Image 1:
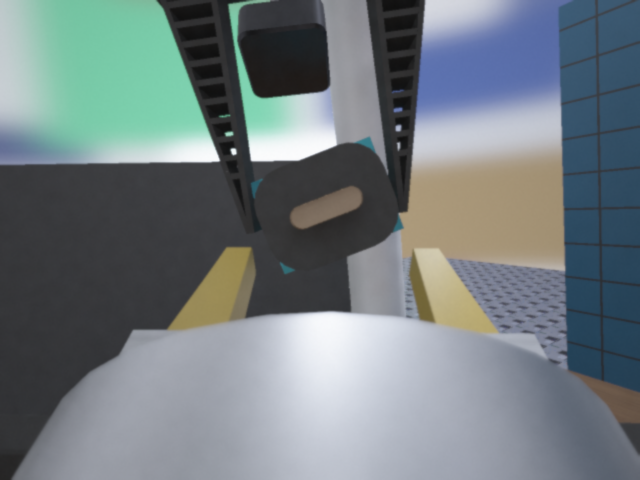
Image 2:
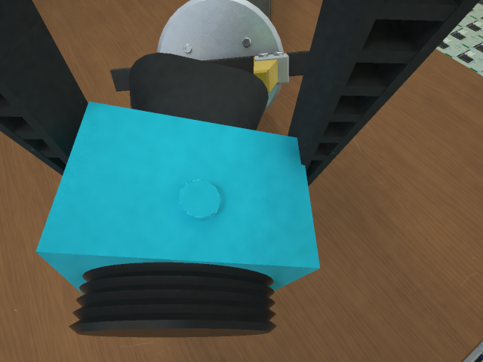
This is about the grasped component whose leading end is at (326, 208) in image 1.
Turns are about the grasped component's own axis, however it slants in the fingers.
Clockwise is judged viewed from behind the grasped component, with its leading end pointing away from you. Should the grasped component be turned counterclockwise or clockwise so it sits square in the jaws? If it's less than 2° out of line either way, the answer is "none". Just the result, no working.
Counterclockwise
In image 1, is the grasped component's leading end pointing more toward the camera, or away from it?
Toward
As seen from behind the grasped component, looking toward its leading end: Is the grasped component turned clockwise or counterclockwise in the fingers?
Clockwise
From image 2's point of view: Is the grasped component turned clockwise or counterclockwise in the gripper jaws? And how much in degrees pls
13° clockwise
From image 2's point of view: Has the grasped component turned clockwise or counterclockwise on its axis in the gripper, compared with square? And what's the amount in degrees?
13° clockwise
